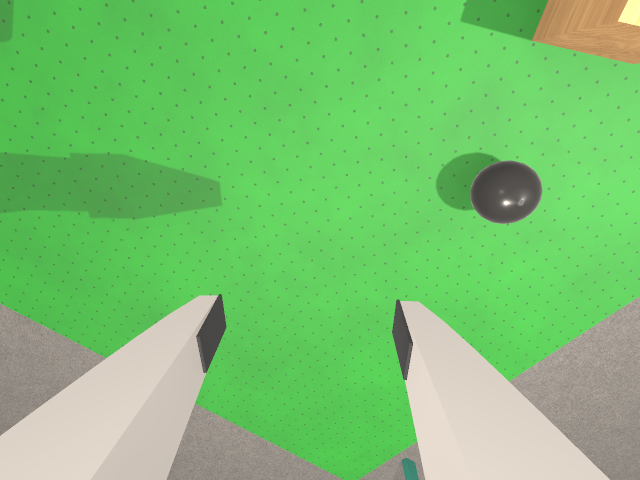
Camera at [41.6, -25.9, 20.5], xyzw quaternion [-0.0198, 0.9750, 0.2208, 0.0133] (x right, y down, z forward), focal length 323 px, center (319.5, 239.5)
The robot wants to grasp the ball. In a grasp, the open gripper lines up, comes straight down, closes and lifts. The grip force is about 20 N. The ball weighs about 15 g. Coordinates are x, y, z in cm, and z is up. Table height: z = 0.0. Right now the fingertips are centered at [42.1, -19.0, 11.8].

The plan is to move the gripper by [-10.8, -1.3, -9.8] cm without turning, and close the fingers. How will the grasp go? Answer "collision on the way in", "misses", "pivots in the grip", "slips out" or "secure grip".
secure grip
